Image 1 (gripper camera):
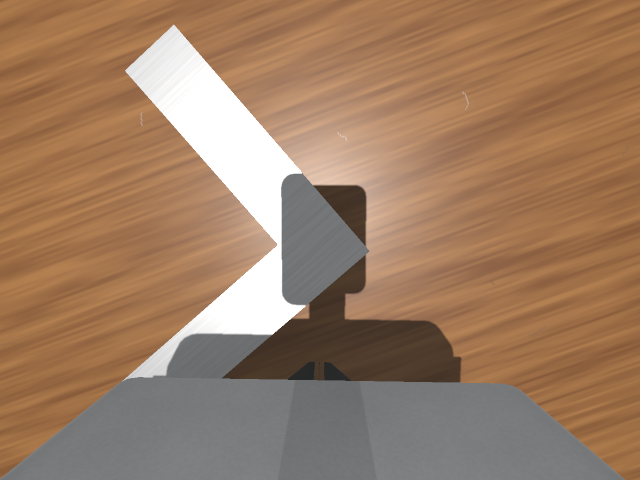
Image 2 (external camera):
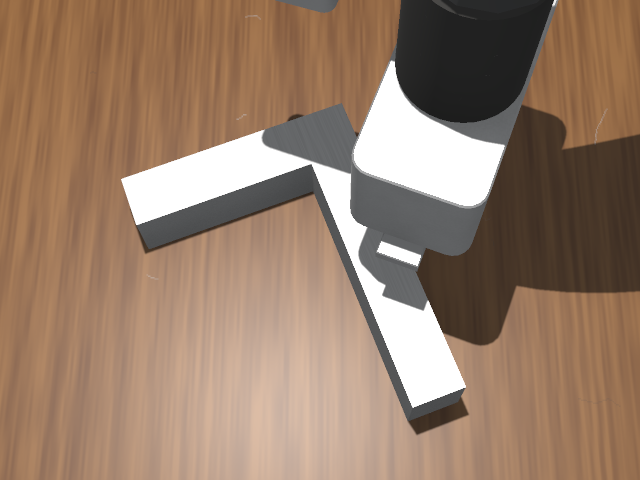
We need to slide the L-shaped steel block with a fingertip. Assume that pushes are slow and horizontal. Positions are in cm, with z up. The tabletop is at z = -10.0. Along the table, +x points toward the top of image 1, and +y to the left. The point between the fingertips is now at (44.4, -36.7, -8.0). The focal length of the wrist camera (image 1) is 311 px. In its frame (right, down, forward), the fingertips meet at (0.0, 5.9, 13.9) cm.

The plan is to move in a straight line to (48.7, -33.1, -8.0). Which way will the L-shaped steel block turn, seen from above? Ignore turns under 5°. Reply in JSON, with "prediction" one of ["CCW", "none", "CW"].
{"prediction": "none"}

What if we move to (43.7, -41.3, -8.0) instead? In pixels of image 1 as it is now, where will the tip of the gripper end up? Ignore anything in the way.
(420, 386)

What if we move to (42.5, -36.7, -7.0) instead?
(319, 426)

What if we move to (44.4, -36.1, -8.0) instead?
(305, 371)

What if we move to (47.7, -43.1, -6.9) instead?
(476, 306)
